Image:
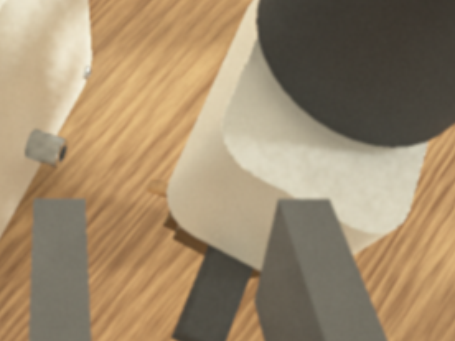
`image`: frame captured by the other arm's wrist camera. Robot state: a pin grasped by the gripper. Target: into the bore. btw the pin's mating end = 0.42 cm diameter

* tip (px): [150, 184]
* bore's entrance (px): [62, 153]
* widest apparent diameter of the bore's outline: 18 px
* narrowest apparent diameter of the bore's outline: 5 px
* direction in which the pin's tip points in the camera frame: [-0.91, -0.32, 0.28]
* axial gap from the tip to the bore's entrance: 28.3 mm
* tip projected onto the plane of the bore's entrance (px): [59, 154]
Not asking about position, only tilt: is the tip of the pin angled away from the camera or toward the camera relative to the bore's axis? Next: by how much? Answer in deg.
Can't tell exactly from this view: somewhere between 22° toward and 7° away. A closer look or another angle would help.
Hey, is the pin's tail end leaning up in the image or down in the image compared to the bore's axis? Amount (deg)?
Hard to tell from this view: somewhere between 9° up and 20° down. A closer look or another angle would help.
